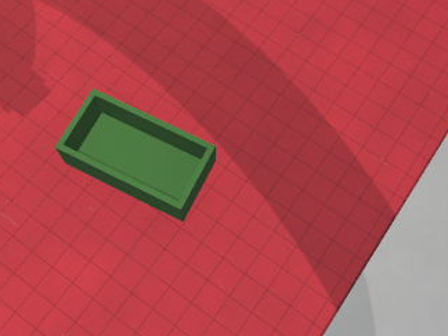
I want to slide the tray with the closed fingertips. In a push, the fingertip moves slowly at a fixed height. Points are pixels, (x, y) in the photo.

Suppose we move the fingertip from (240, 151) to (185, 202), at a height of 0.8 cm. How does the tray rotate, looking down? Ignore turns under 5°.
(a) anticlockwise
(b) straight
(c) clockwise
c
